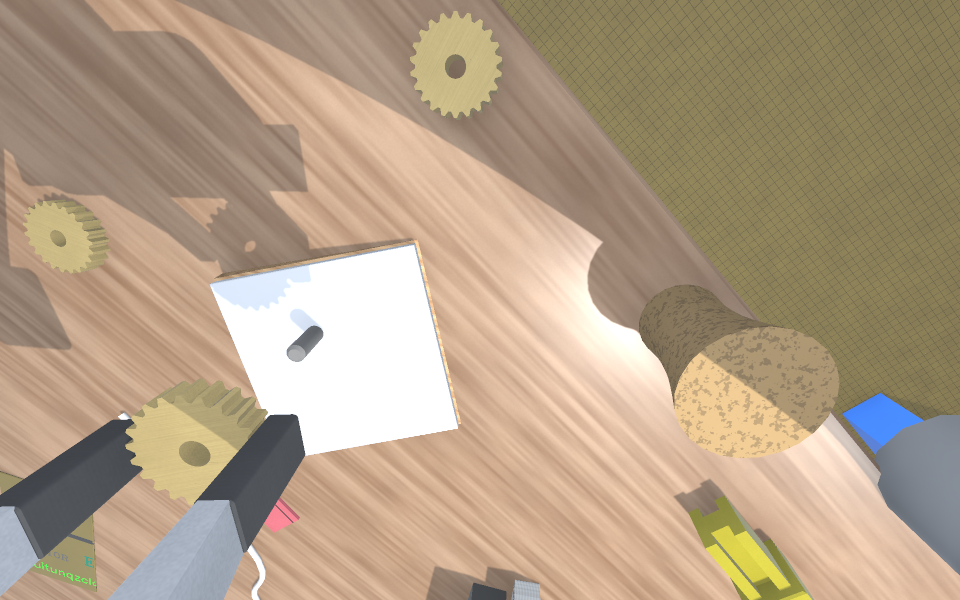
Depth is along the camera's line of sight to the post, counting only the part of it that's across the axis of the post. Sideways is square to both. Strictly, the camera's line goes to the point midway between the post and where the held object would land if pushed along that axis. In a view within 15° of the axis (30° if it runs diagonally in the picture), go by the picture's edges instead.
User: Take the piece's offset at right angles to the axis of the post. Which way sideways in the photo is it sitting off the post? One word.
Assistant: left

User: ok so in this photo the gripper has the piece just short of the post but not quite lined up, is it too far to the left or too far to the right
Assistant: too far to the left
